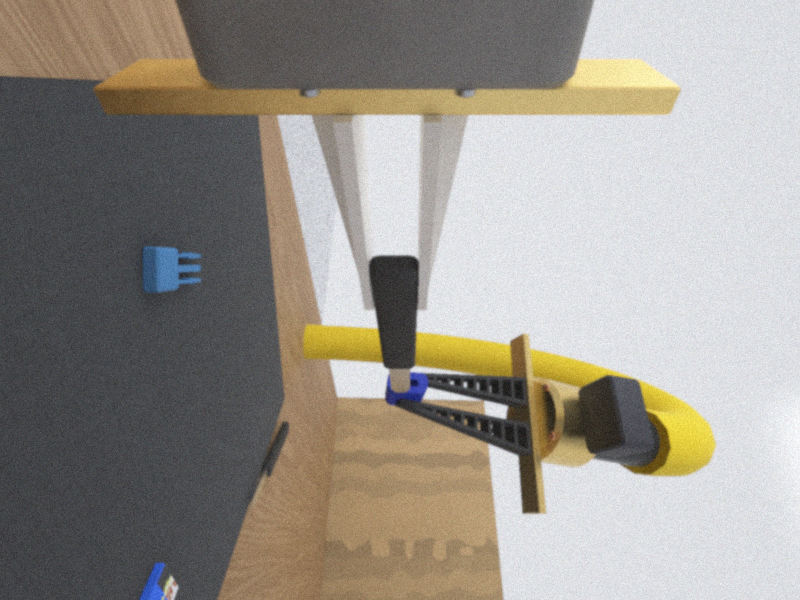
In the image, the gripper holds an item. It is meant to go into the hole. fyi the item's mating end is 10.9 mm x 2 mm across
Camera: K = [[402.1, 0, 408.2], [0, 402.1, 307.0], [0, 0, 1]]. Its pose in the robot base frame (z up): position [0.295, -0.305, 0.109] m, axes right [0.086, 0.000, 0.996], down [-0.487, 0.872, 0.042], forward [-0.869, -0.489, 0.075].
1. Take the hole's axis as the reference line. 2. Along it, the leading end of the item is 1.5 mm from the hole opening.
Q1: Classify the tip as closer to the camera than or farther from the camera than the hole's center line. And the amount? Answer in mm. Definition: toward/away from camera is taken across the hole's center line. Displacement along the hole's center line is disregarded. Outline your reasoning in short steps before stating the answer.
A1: Tip at (400, 391), hole at (407, 382)
Gap along the axis ≈ 1.5 mm
Pushed straight in, it lands at (400, 392)
Its miss has a component of 11.5 px closer to the camera
Scale that way ≈ 1.6 px/mm
Offset = 11.5 / 1.6 = 7.2 mm
So: closer, 7.2 mm
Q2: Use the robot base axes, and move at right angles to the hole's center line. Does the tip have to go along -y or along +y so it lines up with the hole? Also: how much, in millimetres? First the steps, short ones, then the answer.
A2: Move right ≈ 2.4 mm, along [-0.01, 0.25, 0.97]
Move farther from the camera ≈ 7.2 mm, along [0.00, -0.97, 0.25]
y: 2.4 × 0.25 + 7.2 × -0.97 = -6.4 mm
So: -y, 6.4 mm
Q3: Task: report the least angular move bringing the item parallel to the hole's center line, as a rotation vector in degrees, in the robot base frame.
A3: [0, -6, 0]
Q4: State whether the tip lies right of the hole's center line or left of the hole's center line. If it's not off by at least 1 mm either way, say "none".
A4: left
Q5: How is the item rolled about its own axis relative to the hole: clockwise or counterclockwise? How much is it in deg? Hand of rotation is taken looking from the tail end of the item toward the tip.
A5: counterclockwise, 3 deg
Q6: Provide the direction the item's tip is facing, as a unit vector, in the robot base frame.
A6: [-1.00, 0.01, 0.09]
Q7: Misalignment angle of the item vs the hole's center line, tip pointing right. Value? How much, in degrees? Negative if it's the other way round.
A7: +5
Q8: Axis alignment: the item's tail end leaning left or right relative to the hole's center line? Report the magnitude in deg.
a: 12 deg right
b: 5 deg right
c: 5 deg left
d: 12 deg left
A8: c
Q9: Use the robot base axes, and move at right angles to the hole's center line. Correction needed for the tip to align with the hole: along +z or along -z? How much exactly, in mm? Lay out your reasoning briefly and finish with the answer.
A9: Move right ≈ 2.4 mm, along [-0.01, 0.25, 0.97]
Move farther from the camera ≈ 7.2 mm, along [0.00, -0.97, 0.25]
z: 2.4 × 0.97 + 7.2 × 0.25 = 4.1 mm
So: +z, 4.1 mm
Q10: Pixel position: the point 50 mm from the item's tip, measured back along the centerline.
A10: (399, 359)
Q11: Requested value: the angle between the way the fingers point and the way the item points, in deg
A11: 15 deg
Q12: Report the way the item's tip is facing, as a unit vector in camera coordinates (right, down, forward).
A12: [0.00, 0.49, 0.87]
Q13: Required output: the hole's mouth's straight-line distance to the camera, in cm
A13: 24.9 cm
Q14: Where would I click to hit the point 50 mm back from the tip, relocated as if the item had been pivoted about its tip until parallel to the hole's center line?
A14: (409, 360)
